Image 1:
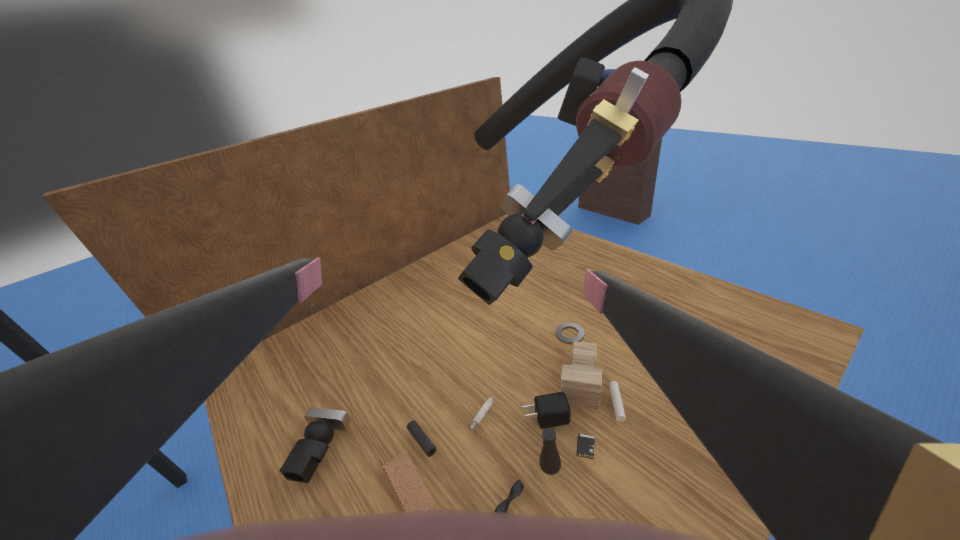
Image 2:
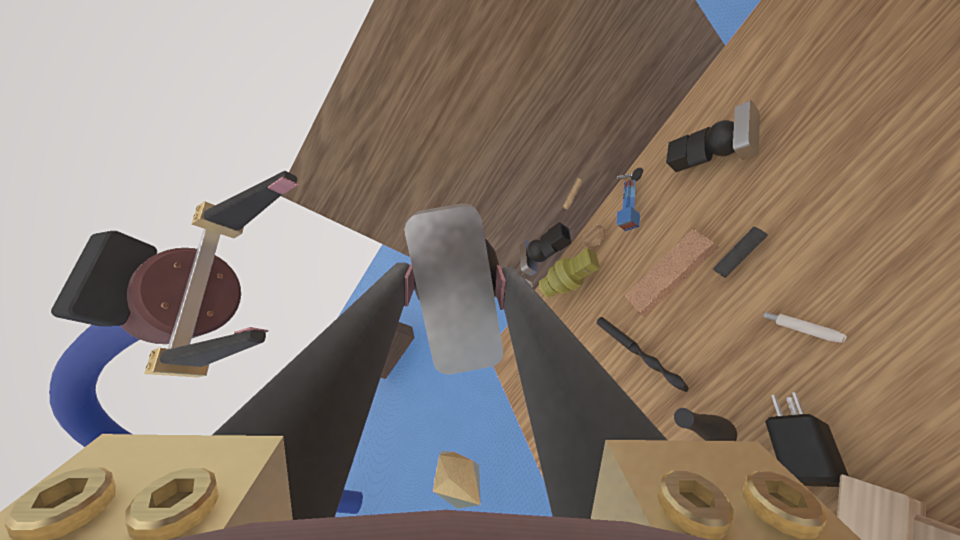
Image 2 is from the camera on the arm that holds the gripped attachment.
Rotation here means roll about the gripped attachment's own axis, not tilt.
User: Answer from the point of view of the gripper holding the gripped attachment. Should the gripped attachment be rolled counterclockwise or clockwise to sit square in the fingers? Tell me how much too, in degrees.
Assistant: 13° clockwise
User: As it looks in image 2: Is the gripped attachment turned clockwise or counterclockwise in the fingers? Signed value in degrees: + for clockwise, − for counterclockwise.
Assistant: -13
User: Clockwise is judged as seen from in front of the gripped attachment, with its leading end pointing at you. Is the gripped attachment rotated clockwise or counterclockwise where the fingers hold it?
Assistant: clockwise
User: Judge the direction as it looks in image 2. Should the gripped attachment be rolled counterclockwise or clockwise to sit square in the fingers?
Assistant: clockwise
